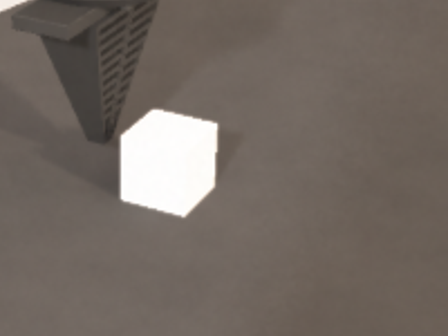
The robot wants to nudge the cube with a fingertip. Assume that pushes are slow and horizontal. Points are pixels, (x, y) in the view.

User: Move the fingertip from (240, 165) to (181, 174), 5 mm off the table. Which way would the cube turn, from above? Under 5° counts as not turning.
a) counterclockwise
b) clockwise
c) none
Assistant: c

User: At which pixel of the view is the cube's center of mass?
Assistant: (168, 161)
